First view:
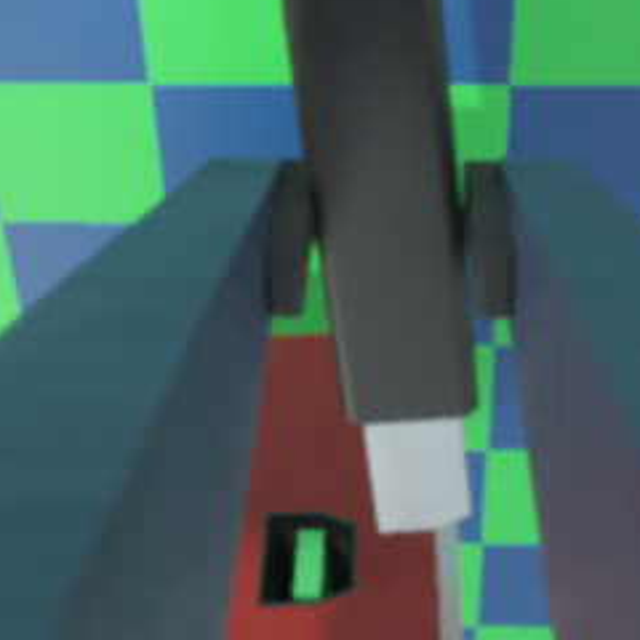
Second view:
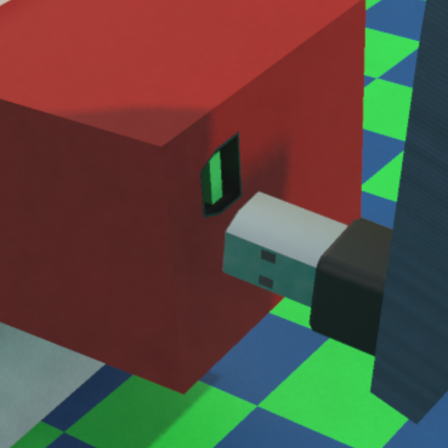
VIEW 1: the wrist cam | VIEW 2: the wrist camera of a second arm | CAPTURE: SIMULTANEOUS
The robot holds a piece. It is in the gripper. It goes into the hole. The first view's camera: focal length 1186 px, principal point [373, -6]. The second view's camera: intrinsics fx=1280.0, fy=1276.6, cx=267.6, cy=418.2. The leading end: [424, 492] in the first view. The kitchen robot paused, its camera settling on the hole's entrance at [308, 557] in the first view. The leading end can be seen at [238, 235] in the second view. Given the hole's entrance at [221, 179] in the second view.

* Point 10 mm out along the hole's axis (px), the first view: [298, 482]
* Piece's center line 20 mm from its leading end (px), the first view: [400, 295]
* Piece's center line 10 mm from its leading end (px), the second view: [316, 266]
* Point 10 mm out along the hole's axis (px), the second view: [291, 200]
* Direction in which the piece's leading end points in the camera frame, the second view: [-0.87, -0.39, 0.30]
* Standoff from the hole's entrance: 0.94 cm
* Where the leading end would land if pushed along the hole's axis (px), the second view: [170, 213]
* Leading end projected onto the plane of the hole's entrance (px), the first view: [428, 563]
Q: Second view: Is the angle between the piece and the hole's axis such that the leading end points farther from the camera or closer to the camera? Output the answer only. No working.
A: Closer
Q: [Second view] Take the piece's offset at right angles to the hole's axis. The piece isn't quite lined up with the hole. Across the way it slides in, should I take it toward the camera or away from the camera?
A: away
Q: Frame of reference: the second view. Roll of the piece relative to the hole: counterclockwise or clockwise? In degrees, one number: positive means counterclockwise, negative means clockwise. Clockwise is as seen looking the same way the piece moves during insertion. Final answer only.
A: 0
